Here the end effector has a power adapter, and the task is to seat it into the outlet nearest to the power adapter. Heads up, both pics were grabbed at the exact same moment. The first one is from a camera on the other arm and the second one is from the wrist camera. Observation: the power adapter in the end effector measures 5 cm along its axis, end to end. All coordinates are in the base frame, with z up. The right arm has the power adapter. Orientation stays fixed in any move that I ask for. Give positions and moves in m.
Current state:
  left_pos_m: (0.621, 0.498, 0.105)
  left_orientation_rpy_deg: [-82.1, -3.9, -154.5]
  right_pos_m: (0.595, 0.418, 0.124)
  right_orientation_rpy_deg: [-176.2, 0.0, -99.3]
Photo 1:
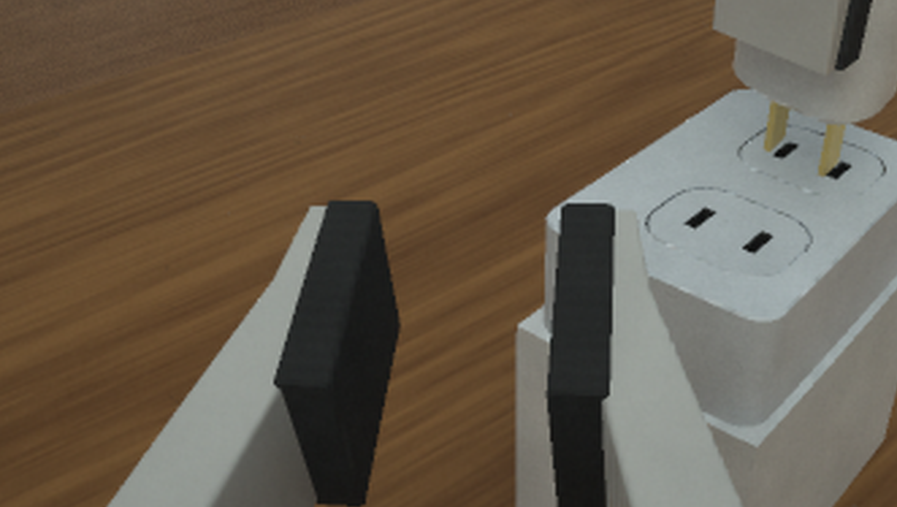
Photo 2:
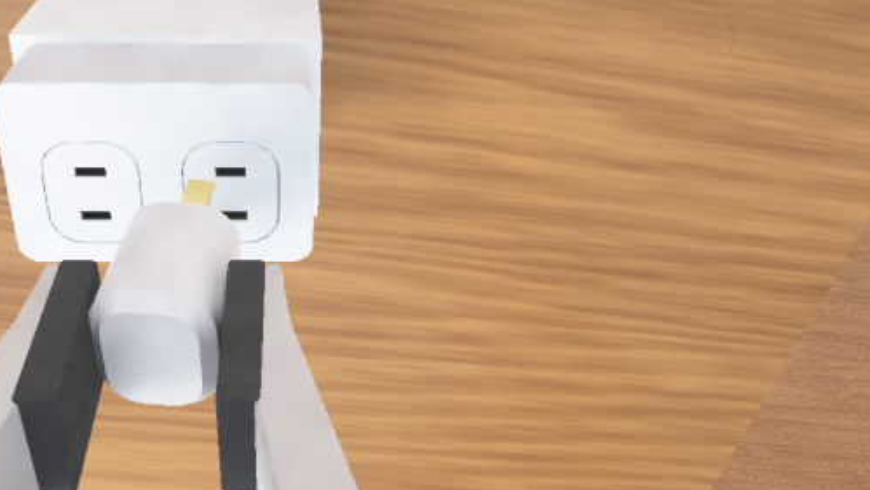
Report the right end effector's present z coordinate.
0.124 m
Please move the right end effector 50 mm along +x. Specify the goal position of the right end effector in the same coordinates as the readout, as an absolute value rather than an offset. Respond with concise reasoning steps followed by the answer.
Now at (0.595, 0.418, 0.124)
Move by (0.050, 0.000, 0.000)
x: 0.595 + 0.050 = 0.645
y: 0.418 + 0.000 = 0.418
z: 0.124 + 0.000 = 0.124
=> (0.645, 0.418, 0.124)
